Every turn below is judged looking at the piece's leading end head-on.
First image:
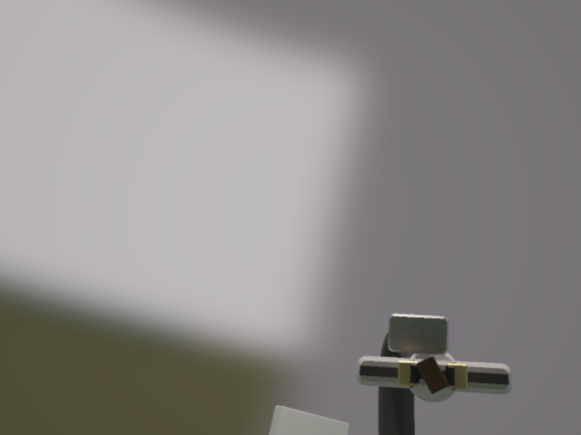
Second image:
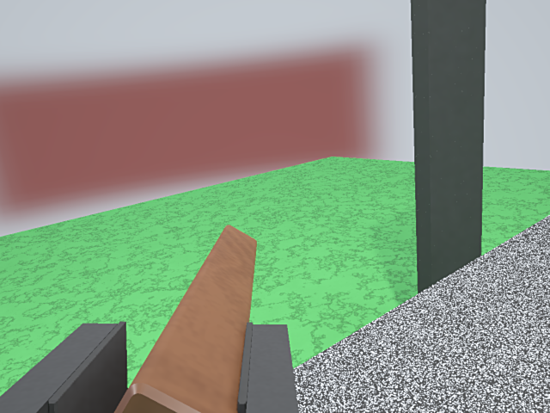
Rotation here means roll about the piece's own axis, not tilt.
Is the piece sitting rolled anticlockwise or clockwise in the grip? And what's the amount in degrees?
29° anticlockwise
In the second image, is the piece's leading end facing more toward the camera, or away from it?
Away
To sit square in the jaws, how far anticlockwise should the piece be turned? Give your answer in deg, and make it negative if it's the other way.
-29
